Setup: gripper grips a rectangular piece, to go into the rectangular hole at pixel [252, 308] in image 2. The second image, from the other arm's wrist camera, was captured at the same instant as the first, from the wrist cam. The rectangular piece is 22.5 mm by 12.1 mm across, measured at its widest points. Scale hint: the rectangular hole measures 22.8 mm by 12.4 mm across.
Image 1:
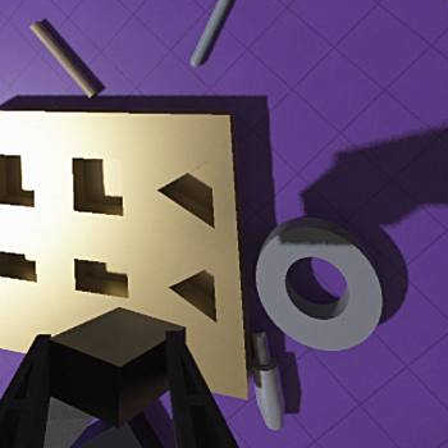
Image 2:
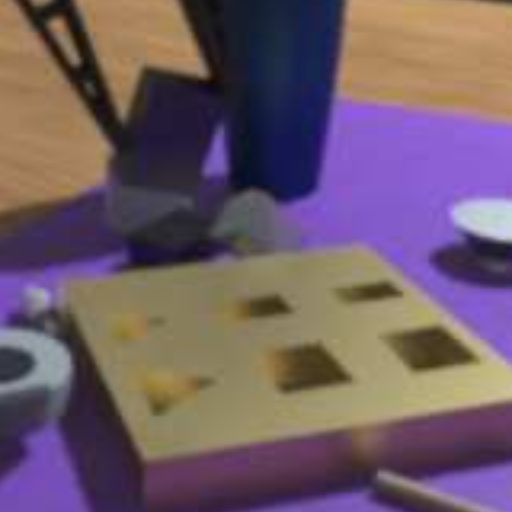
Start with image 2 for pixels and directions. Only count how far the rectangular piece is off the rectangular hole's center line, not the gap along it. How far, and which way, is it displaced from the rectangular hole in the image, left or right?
30 mm left

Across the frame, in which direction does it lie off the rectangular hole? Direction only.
left

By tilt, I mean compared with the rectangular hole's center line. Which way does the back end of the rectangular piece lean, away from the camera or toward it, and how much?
Toward the camera, 4 degrees.

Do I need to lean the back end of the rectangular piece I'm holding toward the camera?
No.

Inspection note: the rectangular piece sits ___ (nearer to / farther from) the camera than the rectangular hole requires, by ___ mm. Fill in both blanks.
Nearer to, 20 mm

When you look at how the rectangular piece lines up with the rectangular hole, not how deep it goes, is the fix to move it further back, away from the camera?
Yes

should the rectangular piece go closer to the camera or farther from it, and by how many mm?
farther from the camera, 20 mm

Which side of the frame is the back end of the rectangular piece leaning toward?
Right

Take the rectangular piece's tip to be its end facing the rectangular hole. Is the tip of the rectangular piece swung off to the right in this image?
No.
